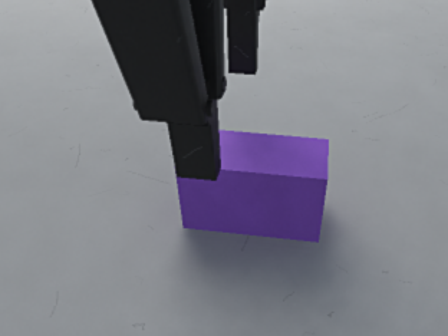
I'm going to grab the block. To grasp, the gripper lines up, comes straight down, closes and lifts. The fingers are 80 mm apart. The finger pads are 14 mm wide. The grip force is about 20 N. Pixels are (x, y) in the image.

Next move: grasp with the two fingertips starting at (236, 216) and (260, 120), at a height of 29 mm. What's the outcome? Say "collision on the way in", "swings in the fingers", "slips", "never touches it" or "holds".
holds
